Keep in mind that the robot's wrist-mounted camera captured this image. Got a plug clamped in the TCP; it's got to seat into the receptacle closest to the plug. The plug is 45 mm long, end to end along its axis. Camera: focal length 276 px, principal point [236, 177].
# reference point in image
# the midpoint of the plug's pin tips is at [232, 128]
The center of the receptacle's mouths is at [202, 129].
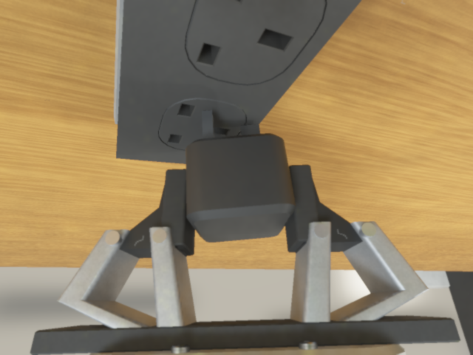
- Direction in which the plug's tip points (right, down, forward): [-0.09, -0.91, 0.39]
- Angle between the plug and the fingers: 4°
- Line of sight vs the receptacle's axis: 57°
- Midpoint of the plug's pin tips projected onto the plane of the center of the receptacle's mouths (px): [232, 125]
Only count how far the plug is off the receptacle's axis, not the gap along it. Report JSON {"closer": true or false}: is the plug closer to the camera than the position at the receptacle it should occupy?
{"closer": true}
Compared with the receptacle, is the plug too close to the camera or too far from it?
Too close
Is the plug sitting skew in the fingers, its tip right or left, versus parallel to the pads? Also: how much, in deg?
3° left
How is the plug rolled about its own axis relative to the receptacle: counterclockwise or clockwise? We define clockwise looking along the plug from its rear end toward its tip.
Counterclockwise
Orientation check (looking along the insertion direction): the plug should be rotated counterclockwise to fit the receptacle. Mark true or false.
False
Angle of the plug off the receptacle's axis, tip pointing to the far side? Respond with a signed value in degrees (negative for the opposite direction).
1
